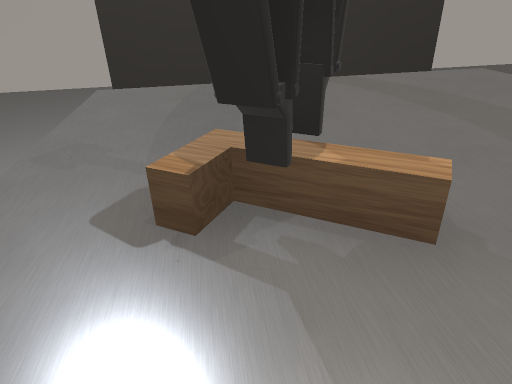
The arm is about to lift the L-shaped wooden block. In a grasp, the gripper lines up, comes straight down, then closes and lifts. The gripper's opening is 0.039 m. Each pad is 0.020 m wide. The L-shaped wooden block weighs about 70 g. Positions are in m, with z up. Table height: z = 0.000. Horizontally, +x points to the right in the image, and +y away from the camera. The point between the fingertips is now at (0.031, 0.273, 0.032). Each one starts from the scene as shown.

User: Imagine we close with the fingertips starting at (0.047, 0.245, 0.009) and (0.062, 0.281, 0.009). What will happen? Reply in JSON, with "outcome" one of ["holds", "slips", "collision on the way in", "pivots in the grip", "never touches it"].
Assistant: {"outcome": "holds"}

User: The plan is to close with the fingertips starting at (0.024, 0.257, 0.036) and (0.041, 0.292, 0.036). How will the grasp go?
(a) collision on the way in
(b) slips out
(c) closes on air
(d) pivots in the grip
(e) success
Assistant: c

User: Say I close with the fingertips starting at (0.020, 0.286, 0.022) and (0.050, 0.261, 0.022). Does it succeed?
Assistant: No

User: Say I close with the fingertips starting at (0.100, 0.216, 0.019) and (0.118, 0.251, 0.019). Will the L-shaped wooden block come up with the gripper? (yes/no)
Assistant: no

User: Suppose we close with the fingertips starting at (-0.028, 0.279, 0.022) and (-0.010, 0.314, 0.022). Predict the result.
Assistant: A finger hits the L-shaped wooden block on the way in.

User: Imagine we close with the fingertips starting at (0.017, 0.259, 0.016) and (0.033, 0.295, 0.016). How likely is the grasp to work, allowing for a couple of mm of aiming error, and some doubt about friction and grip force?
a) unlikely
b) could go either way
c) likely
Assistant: c

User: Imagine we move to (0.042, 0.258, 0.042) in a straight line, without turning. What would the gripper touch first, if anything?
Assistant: Nothing

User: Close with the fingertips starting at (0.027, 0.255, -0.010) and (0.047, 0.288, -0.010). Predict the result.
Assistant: A finger hits the table on the way in.

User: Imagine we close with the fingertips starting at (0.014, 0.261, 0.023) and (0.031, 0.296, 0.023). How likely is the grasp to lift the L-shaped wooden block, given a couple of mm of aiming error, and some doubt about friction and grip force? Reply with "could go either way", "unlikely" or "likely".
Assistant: likely
